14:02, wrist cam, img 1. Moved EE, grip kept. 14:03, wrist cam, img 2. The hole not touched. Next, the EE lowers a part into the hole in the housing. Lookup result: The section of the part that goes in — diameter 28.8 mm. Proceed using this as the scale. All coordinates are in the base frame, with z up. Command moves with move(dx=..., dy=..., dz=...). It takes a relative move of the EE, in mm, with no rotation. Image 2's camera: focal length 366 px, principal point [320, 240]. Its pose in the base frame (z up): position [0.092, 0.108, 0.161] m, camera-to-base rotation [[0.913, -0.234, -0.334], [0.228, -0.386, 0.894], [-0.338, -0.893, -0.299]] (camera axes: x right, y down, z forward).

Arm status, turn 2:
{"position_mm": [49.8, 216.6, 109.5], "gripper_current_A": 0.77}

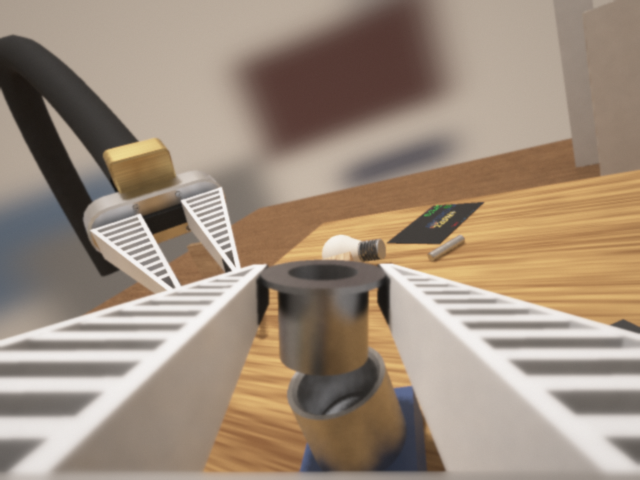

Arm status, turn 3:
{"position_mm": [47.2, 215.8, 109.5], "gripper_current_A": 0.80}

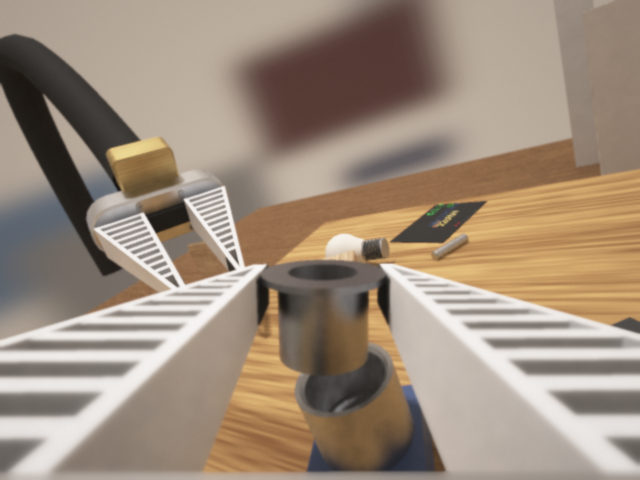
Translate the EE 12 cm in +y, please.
move(dx=0.0, dy=120.0, dz=0.0)

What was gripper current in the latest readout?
0.80 A
